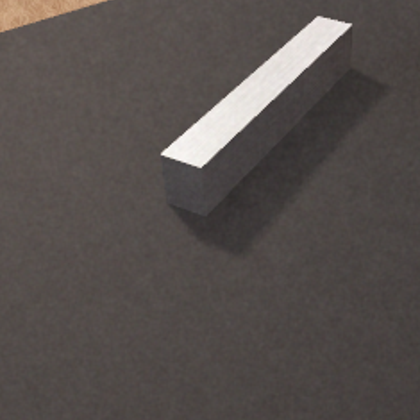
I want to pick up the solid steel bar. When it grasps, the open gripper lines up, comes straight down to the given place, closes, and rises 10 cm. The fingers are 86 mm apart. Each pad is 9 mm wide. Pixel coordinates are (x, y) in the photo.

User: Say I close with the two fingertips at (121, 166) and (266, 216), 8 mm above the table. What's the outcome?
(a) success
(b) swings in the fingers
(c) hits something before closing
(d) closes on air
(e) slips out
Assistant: b
